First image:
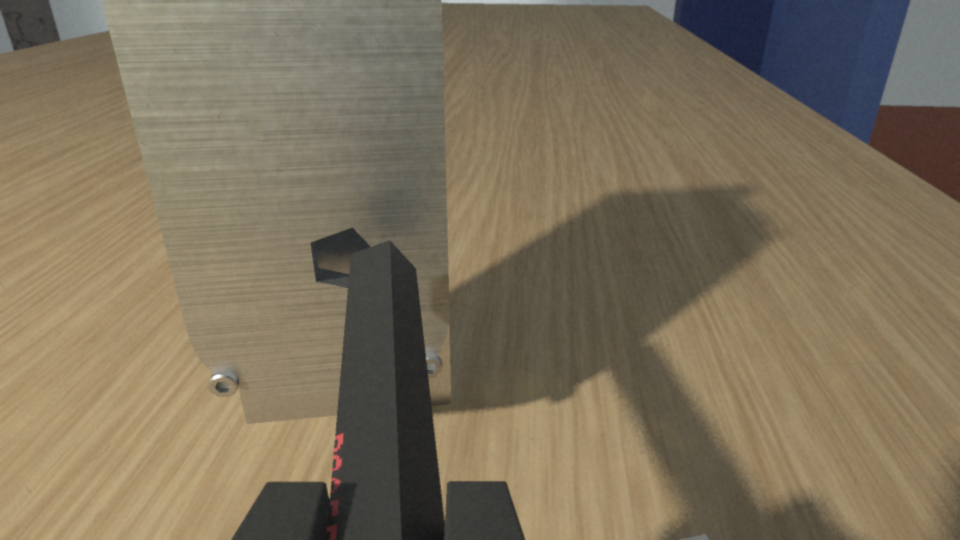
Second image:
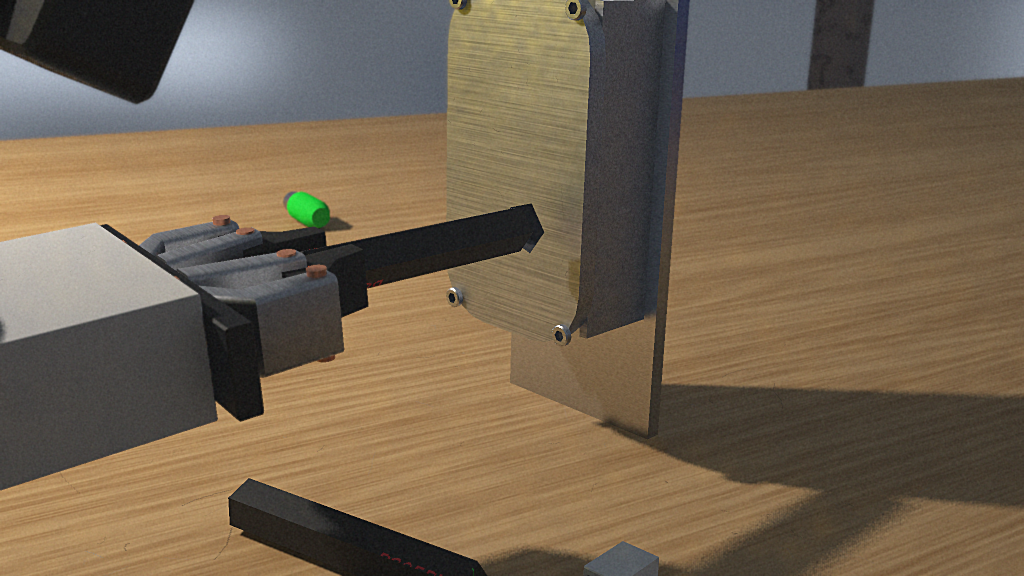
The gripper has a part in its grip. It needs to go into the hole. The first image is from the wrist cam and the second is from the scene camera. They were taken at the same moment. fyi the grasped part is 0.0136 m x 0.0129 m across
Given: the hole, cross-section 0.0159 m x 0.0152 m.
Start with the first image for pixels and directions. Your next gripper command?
Shift the part 0.008 m left and 0.005 m farther from the camera. Then push it straight in.
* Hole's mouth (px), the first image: (344, 260)
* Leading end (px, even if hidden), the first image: (381, 269)
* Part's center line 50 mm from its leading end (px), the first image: (382, 439)
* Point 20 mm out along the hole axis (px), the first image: (339, 306)
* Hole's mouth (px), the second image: (524, 226)
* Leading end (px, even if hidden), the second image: (516, 227)
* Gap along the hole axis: 0.012 m
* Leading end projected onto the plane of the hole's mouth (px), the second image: (545, 221)
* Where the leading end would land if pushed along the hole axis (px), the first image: (381, 244)
